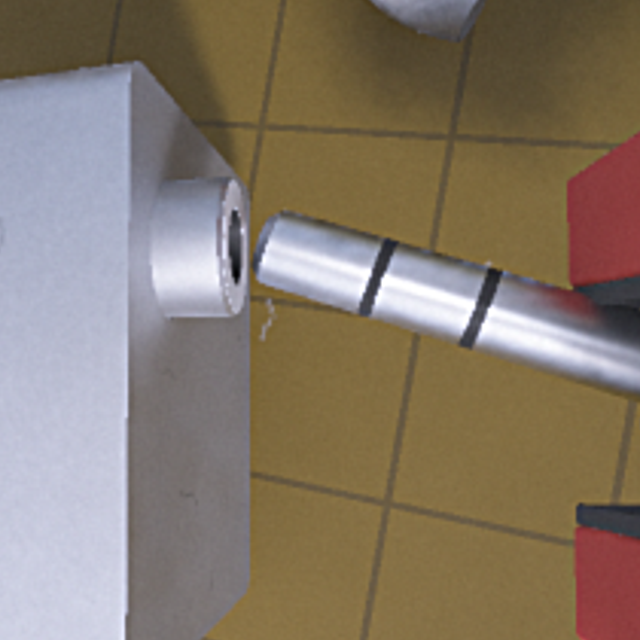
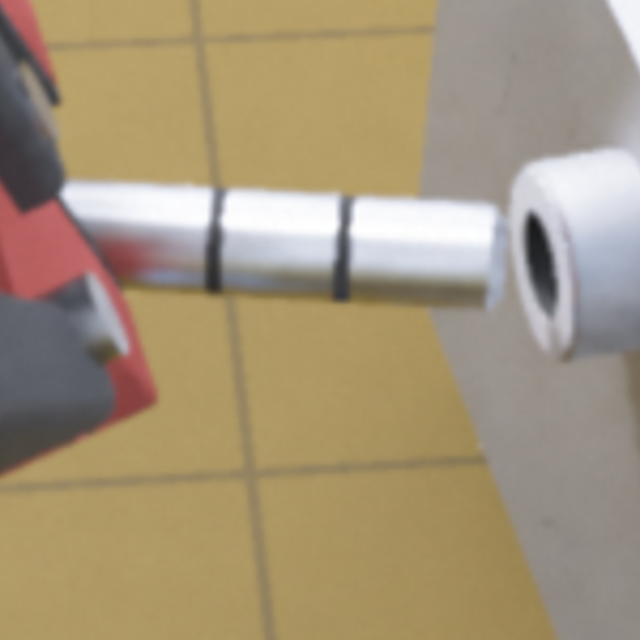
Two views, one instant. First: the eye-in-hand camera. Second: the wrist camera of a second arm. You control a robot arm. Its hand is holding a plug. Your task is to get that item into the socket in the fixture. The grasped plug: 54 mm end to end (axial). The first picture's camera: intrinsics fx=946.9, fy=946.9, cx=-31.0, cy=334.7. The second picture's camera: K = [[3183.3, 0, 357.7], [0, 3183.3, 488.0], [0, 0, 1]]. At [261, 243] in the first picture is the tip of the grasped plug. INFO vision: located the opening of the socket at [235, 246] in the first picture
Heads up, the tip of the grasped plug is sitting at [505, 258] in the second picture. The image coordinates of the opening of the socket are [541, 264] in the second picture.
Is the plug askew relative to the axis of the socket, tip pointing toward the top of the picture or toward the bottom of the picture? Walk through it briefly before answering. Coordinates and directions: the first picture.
Tip at [261, 243]
20 mm back along its center line: [522, 321]
If it were straight, that would be at [540, 228]
The difference has a component of 91.8 px toward the bottom of the picture
At about 13.4 px/mm, that's 91.8 / 13.4 = 6.9 mm
Its rear end leans asin(6.9 / 20) = 20° that way, so its tip points toward the top of the picture
Answer: up

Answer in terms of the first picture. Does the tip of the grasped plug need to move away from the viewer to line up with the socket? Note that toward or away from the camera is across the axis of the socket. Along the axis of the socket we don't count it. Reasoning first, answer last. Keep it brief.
The first picture: tip at [261, 243], socket at [235, 246]
The second picture: tip at [505, 258], socket at [541, 264]
Let g be the gap along the axis, d the offset away from the first picture's camera, and s the offset downward in the first picture
s ≈ -0.2 mm
In the first picture it looks 2.1 mm out along the axis: 0.98 g + 0.18 d = 2.1
In the second picture it looks -0.7 mm across the axis (down is positive): 0.75 d - 0.66 s = -0.7
Solving: g = 2.3 mm, d = -1.1 mm
Answer: yes

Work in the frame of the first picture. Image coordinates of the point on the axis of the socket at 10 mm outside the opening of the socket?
[361, 240]

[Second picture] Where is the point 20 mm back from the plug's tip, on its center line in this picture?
[168, 239]

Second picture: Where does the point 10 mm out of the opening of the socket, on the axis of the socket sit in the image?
[380, 294]

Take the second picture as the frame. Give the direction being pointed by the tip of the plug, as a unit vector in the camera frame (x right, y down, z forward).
[1.00, 0.06, -0.03]

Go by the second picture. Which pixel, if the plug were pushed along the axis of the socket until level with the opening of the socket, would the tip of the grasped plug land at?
[543, 251]

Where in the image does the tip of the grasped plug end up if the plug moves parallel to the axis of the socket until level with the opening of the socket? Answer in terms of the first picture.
[233, 244]
